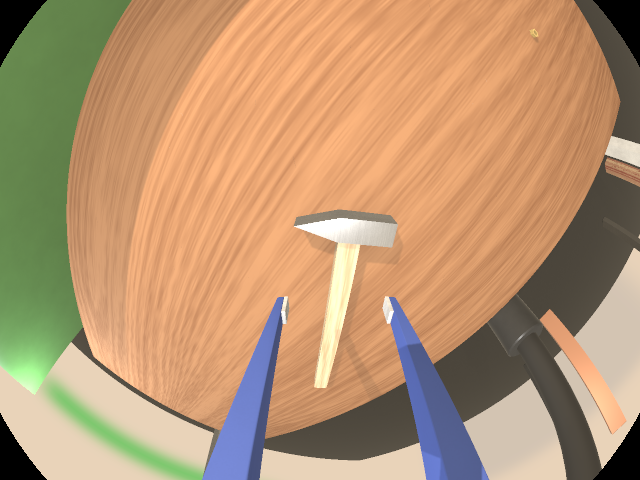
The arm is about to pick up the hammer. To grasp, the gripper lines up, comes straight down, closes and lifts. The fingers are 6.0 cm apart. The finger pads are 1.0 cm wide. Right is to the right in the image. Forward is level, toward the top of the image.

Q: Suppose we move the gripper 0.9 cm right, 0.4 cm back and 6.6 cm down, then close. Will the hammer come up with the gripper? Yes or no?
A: Yes

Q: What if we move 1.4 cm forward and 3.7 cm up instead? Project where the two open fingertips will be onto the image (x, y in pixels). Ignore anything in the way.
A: (277, 331) and (403, 330)

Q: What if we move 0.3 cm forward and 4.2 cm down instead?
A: (295, 263) and (372, 264)
